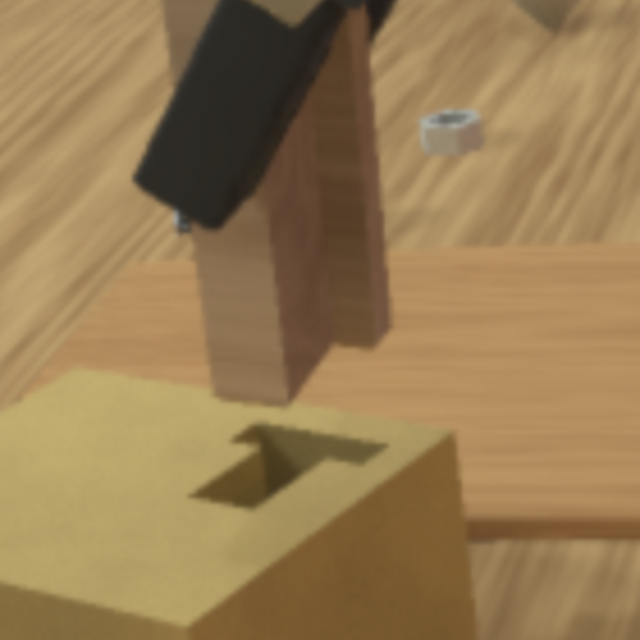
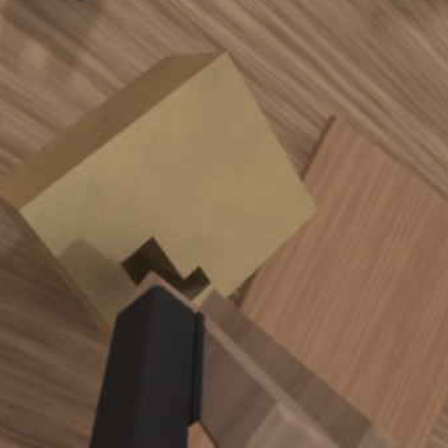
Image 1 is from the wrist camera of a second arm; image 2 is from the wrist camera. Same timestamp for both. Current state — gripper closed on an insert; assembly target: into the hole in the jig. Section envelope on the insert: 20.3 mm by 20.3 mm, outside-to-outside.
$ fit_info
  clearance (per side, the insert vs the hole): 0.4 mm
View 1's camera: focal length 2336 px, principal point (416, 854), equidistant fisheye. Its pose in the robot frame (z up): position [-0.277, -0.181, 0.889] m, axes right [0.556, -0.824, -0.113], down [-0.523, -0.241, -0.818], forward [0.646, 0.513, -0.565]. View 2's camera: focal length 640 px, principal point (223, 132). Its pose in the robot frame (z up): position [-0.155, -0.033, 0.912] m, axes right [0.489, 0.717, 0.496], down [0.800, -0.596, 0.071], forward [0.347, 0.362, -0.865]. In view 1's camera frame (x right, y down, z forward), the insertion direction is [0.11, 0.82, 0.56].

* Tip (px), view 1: (284, 366)
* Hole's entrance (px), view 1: (272, 467)
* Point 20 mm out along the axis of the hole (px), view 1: (248, 318)
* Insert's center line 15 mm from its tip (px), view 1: (271, 256)
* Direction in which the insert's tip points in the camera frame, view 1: [0.06, 0.74, 0.67]
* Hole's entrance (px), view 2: (159, 281)
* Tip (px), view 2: (169, 311)
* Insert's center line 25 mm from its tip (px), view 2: (206, 354)
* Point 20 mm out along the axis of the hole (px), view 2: (196, 305)
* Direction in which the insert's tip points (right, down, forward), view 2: [-0.36, -0.07, 0.93]
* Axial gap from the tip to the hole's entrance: 14 mm
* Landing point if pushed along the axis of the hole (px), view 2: (144, 293)
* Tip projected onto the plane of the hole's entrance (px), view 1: (300, 474)

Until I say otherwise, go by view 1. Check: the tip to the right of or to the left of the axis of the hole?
Right

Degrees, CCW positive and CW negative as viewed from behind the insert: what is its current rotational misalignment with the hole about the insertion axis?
14°

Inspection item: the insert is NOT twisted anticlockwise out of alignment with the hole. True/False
False

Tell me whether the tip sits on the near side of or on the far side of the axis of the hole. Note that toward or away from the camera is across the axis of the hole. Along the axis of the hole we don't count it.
Near side

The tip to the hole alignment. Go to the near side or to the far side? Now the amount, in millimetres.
3 mm to the far side

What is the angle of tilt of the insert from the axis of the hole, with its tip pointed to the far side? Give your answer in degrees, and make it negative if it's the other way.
+8

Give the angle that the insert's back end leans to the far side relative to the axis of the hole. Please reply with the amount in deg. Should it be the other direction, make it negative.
-8

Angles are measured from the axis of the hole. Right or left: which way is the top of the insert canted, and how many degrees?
Right, 2 degrees

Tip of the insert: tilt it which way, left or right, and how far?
2° to the right
